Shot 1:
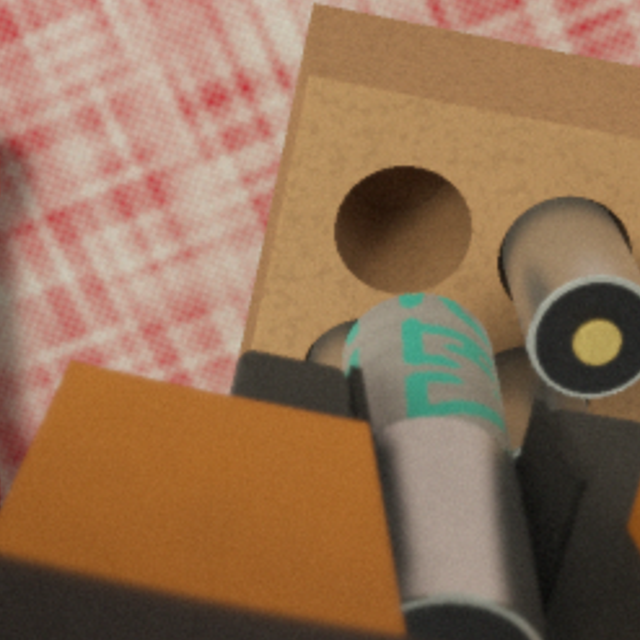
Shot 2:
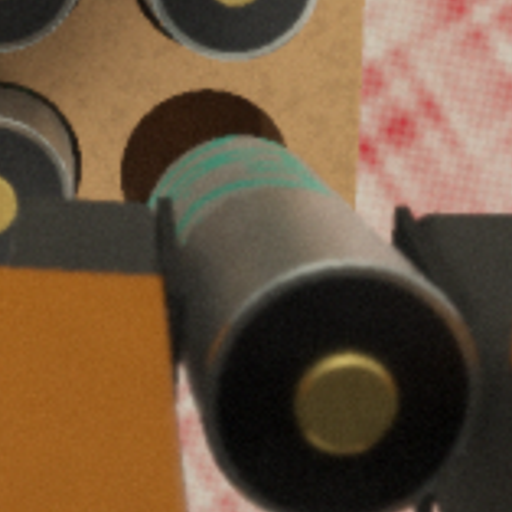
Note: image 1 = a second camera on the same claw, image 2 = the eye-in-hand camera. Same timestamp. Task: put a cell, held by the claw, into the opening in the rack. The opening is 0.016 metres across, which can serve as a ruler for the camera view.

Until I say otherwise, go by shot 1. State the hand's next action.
It's lined up and straight, so slide it straight in.
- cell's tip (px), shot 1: (417,360)
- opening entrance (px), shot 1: (403,230)
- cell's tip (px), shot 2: (238,228)
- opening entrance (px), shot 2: (205,173)
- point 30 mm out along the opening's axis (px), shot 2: (233,227)
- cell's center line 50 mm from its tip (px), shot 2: (343,399)
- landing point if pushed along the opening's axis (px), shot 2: (206,168)
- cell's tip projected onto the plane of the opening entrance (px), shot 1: (402,234)
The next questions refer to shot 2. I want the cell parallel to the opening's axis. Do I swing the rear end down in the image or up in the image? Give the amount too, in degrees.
up, 0.4 degrees
